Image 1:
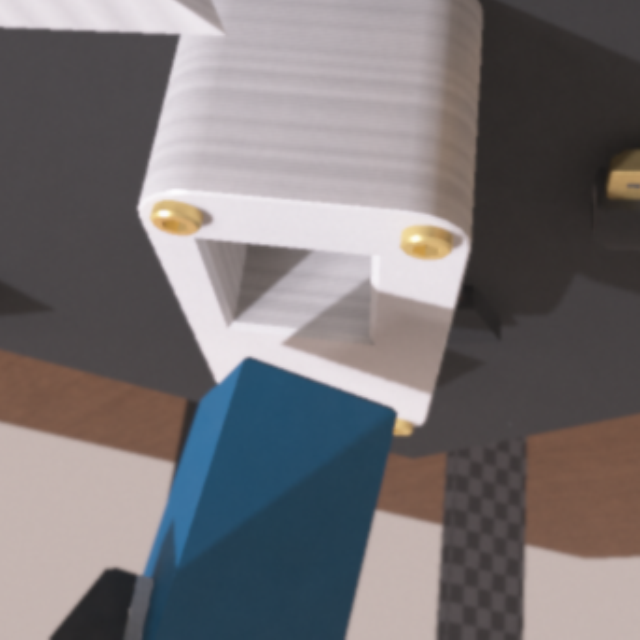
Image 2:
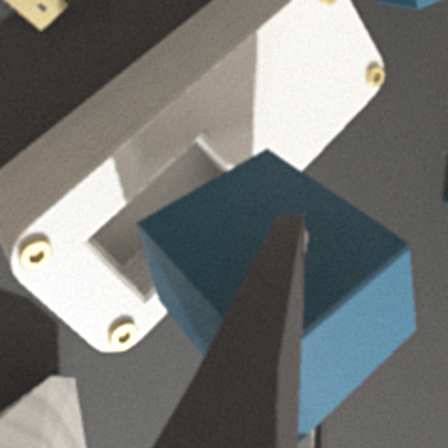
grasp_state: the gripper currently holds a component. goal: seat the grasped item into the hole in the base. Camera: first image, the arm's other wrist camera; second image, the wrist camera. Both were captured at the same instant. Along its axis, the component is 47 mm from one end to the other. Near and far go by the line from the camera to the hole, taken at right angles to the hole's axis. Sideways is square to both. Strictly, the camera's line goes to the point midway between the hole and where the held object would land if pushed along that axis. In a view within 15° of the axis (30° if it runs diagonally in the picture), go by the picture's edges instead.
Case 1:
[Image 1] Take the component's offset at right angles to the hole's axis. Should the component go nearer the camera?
Yes
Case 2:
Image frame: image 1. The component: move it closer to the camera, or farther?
Closer
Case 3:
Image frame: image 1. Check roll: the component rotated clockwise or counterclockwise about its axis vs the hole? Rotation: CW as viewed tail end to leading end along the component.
clockwise
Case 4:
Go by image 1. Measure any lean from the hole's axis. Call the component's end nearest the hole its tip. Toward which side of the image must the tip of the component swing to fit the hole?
Left
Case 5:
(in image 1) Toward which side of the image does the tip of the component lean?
Right
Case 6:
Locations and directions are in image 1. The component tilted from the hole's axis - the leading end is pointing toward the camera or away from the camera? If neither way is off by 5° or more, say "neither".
neither
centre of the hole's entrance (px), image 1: [294, 297]
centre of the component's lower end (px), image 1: [291, 401]
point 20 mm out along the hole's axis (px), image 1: [274, 433]
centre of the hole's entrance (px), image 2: [175, 215]
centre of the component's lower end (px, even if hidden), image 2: [213, 219]
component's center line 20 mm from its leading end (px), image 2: [264, 265]
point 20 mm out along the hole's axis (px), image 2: [211, 250]
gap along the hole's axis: 14 mm
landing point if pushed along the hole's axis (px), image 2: [188, 197]
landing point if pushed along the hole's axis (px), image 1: [304, 309]
